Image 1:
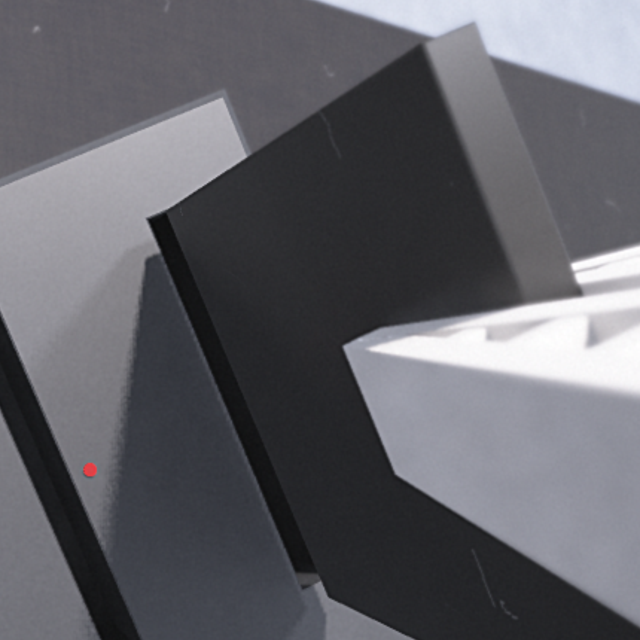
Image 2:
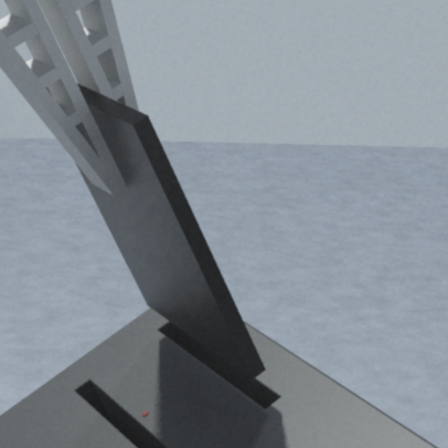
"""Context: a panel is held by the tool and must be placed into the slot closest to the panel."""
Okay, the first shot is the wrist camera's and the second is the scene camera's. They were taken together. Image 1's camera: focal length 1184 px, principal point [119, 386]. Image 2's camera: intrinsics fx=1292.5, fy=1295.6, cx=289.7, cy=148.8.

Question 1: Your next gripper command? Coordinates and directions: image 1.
It's lined up and straight, so slide it straight in.
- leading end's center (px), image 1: [261, 400]
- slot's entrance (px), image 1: [242, 400]
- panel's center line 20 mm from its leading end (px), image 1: [308, 401]
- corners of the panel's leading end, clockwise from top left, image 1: [165, 210], [194, 198], [355, 583], [327, 597]
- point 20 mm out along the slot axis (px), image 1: [285, 403]
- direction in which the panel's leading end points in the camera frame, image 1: [-0.18, 0.00, 0.98]
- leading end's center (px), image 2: [203, 336]
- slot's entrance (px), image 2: [215, 361]
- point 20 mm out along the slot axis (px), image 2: [190, 309]
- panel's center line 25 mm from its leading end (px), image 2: [171, 269]
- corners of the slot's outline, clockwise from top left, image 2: [157, 329], [171, 319], [280, 396], [265, 408]
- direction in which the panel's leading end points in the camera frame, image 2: [0.33, 0.82, 0.47]
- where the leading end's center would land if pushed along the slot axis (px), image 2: [215, 360]
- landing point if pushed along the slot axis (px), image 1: [242, 398]
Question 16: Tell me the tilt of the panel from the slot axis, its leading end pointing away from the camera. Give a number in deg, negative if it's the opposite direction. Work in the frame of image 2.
-0.6
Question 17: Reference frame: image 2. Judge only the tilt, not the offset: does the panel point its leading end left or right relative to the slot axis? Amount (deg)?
0.2 degrees right
